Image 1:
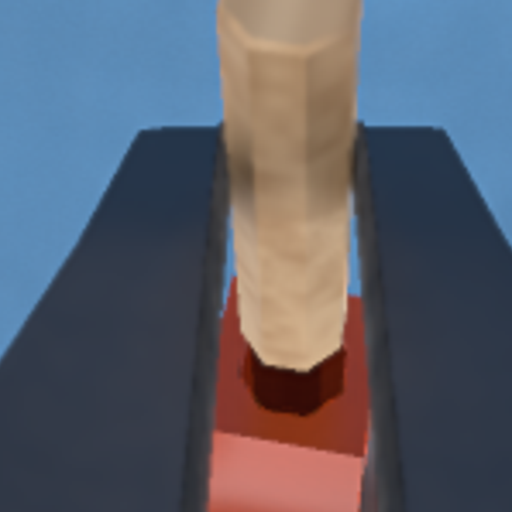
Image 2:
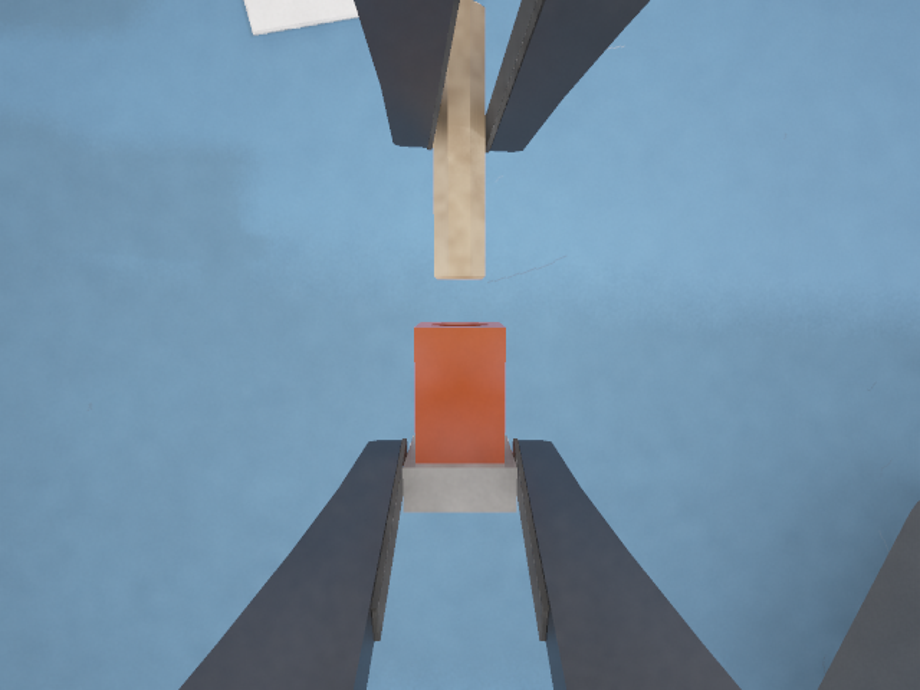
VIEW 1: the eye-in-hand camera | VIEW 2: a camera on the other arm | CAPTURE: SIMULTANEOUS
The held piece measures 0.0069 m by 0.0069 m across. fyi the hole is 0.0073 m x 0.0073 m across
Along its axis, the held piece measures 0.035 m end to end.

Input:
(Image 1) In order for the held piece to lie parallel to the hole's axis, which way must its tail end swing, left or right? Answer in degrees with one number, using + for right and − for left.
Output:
0

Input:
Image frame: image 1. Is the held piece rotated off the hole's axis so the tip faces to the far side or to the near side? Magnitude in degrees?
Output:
0°

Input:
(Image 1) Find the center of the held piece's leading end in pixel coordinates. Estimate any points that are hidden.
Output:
[294, 321]

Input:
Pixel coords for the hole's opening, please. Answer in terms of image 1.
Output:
[294, 361]

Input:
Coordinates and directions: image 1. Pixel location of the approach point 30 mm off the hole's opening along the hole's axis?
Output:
[294, 123]

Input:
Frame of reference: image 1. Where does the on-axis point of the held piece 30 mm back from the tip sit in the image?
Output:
[290, 53]

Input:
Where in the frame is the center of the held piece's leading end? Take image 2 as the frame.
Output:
[459, 279]

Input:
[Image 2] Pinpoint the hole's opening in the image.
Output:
[459, 324]

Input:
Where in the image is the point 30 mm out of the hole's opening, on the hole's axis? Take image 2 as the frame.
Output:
[459, 99]

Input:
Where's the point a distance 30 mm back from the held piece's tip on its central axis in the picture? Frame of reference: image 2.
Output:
[458, 49]

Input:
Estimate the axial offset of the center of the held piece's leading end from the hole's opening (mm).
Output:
6.2 mm

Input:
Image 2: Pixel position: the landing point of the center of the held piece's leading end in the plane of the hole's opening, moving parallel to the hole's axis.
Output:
[459, 324]

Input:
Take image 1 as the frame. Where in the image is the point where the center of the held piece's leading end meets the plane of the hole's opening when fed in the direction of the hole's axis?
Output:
[294, 361]

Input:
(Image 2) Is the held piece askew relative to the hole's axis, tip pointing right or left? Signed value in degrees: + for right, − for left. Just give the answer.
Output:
0

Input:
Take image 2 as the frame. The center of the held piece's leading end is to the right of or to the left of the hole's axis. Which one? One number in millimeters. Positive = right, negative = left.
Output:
0.0

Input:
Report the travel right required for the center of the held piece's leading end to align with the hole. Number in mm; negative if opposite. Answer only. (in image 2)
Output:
0.0
